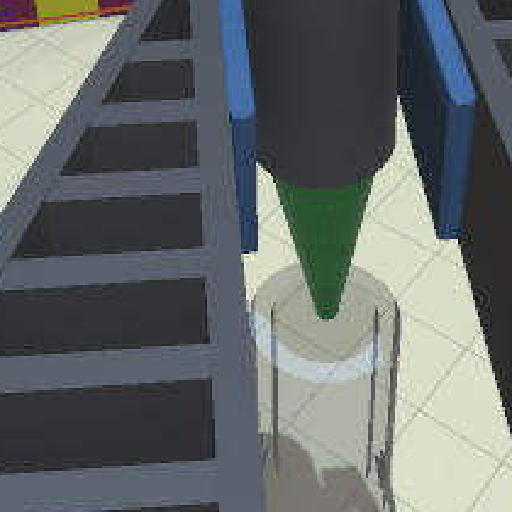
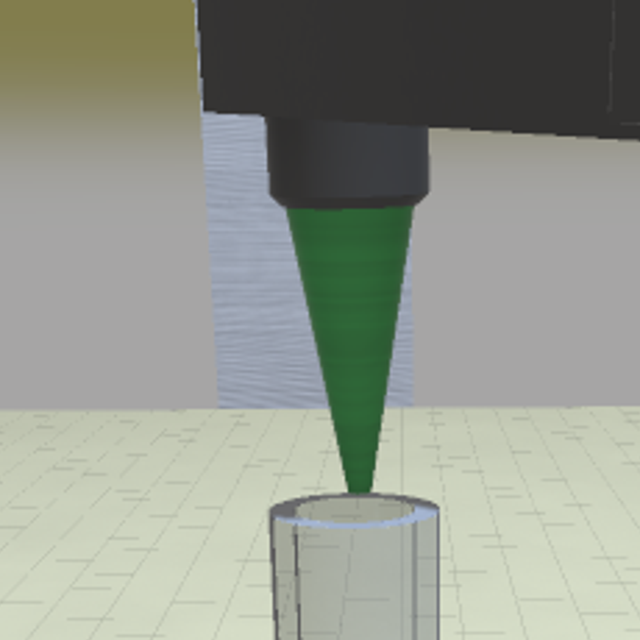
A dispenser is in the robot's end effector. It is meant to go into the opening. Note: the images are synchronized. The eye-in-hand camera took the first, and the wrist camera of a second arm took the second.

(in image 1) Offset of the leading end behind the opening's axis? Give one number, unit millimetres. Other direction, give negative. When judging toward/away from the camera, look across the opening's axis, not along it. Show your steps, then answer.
Image 1: leading end at [326, 311], opening at [324, 317]
Image 2: leading end at [359, 491], opening at [354, 509]
Let g be the gap along the axis, d the offset away from image 1's camera, and s the offset to the right in image 1
s ≈ 0.2 mm
In image 1 it looks 0.6 mm out along the axis: 0.63 g + 0.77 d = 0.6
In image 2 it looks 1.8 mm out along the axis: 0.98 g + 0.17 d + 0.11 s = 1.8
Solving: g = 2.0 mm, d = -0.8 mm
Answer: -0.8
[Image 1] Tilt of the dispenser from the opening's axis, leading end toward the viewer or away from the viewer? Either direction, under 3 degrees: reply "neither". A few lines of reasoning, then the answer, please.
Leading end at [326, 311]
30 mm back along its center line: [321, 115]
If it were straight, that would be at [331, 110]
The difference has a component of 5.3 px toward the viewer
At about 6.76 px/mm, that's 5.3 / 6.76 = 0.8 mm
Its tail end leans asin(0.8 / 30) = 2° that way, so its leading end points away from the viewer
Answer: neither
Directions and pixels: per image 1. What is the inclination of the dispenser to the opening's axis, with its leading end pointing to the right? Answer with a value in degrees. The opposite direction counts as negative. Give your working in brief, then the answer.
Leading end at [326, 311]
30 mm back along its center line: [321, 115]
If it were straight, that would be at [331, 110]
The difference has a component of 9.7 px to the left
At about 10.17 px/mm, that's 9.7 / 10.17 = 1.0 mm
Its tail end leans asin(1.0 / 30) = 2° that way, so its leading end points to the right
Answer: 2
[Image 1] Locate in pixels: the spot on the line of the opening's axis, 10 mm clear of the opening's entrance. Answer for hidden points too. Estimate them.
[325, 257]
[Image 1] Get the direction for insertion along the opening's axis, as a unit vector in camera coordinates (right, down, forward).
[0.04, 0.83, 0.56]
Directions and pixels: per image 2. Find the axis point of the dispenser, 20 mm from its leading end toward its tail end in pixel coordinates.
[352, 279]
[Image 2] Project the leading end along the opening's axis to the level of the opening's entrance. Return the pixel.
[360, 510]
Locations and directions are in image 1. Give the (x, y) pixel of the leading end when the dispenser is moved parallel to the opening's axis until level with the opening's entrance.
[326, 322]
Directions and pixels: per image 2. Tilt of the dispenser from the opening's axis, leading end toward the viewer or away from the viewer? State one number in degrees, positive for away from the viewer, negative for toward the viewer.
2
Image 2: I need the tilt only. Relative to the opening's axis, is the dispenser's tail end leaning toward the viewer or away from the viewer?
Toward
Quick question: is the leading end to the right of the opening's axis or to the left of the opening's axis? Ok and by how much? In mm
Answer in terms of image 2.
Right, 0.6 mm
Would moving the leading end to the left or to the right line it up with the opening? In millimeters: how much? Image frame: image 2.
Left, 0.6 mm
